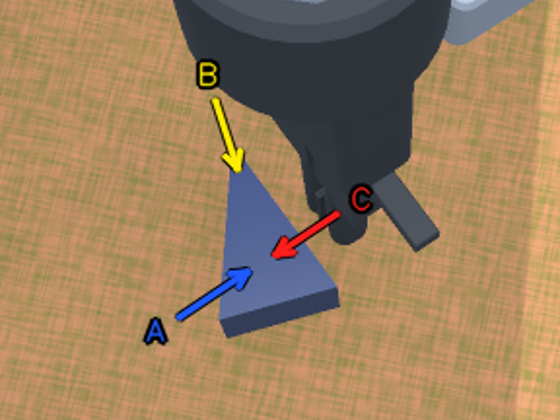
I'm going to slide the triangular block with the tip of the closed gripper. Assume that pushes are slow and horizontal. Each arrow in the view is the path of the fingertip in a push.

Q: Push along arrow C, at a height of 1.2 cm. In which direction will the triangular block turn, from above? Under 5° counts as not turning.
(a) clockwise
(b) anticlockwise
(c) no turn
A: c

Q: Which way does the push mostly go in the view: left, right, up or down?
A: left
